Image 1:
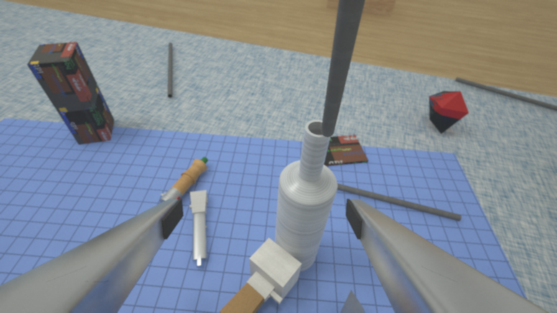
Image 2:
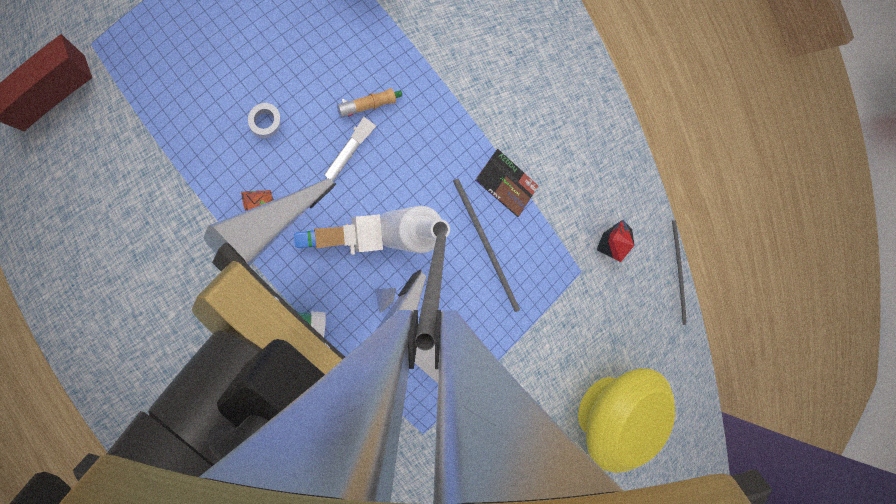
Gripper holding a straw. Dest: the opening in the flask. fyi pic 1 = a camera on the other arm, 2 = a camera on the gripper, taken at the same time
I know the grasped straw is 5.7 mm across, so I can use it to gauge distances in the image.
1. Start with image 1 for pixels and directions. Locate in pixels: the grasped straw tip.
(327,131)

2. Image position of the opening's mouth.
(318,128)

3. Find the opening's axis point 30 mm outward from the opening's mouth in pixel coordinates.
(330,66)

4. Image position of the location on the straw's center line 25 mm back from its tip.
(333,100)

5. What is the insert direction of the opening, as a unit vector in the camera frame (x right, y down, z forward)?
[-0.04, 0.68, 0.73]

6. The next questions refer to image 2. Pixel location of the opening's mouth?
(440,229)

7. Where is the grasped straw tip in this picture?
(441,237)

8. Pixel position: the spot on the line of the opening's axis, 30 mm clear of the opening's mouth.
(459,229)

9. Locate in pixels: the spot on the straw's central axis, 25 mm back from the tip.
(439,247)

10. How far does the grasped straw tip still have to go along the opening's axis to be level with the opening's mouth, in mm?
1 mm

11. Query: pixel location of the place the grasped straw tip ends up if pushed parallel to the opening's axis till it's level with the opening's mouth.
(440,237)

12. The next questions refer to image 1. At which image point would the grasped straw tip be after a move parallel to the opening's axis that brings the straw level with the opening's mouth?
(327,133)

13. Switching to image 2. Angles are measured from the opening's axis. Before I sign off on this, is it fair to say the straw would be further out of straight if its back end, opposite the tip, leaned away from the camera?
No

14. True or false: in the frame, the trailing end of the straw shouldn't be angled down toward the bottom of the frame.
True

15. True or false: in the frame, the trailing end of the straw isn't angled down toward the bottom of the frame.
False

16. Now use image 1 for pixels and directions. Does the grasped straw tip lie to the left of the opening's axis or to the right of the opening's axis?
Right

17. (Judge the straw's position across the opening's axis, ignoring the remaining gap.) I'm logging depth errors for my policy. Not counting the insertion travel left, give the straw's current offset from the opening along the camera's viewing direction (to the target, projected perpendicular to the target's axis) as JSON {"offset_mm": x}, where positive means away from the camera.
{"offset_mm": -2}
